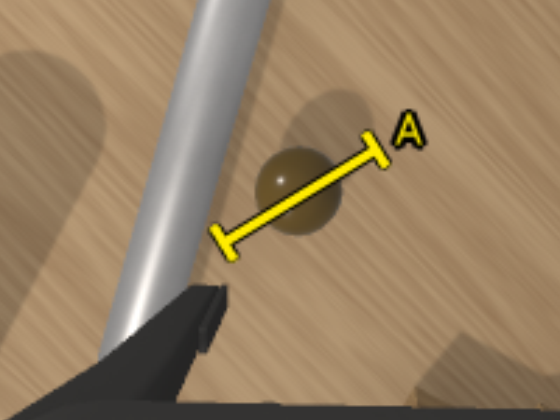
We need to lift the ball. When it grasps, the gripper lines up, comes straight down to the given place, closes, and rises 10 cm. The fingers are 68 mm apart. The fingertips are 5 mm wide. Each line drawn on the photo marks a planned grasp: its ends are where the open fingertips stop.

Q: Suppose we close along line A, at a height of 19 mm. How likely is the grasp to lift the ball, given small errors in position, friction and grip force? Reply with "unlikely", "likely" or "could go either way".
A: likely
